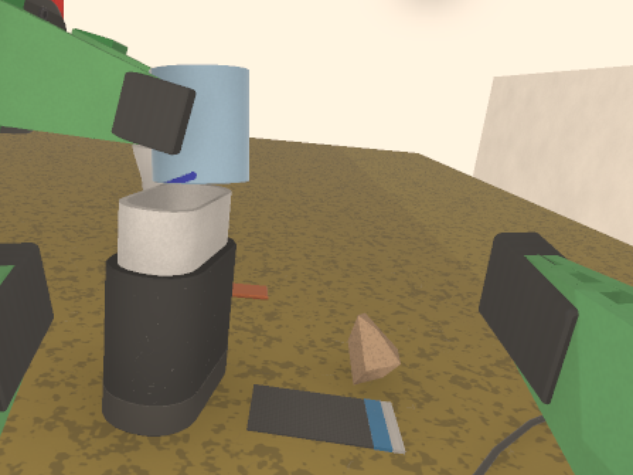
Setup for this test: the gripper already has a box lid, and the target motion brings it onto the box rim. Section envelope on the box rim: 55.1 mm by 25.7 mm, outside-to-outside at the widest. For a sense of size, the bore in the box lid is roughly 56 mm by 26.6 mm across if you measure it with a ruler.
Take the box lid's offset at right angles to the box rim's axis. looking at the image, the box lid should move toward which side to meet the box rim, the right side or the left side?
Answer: the left side

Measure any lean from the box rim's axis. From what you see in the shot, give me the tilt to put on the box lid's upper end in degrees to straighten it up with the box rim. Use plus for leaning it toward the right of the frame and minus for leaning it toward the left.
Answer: 5°

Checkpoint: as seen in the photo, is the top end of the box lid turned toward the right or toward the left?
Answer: left

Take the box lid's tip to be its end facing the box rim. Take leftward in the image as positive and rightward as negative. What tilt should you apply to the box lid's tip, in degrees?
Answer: 5°

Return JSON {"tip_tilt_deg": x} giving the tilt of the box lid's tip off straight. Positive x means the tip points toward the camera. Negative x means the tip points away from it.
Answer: {"tip_tilt_deg": 6}

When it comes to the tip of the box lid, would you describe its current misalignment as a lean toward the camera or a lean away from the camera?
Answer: Toward

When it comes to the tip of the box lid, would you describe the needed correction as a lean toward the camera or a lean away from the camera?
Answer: Away
